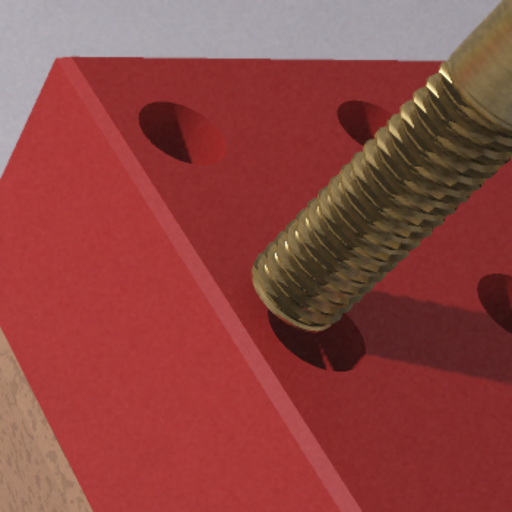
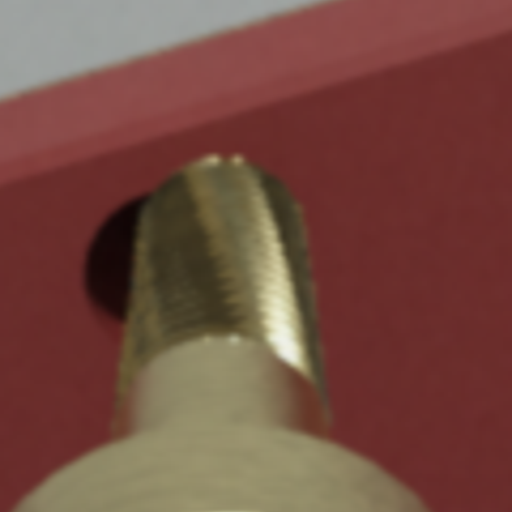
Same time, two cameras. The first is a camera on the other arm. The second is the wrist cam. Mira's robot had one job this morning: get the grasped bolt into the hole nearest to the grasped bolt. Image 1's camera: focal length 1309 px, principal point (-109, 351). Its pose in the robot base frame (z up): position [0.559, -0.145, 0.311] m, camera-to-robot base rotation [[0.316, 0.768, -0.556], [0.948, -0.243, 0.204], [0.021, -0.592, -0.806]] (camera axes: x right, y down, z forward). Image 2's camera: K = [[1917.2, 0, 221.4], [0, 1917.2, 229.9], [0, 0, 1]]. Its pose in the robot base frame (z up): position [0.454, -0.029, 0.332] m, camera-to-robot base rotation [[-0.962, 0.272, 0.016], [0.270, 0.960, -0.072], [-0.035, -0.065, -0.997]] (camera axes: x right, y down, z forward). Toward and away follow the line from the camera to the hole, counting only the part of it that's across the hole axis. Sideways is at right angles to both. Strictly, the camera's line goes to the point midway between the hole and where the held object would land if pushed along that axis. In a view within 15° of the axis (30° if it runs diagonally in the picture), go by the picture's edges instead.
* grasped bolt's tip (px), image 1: (290, 294)
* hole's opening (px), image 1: (316, 330)
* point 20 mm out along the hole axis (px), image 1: (386, 241)
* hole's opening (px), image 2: (170, 275)
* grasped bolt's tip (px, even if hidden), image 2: (221, 234)
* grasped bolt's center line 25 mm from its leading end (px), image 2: (221, 335)
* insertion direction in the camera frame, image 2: [-0.04, -0.20, 0.98]
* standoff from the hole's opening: 2.2 mm
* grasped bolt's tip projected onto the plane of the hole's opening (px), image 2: (220, 229)
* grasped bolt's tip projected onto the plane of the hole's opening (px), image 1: (283, 303)
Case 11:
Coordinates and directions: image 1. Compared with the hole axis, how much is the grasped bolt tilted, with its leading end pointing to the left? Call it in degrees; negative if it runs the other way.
7.5
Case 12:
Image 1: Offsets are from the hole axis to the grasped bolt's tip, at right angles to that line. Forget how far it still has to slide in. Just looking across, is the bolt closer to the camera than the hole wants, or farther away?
farther away
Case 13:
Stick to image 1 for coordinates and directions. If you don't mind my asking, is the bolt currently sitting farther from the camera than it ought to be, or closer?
farther
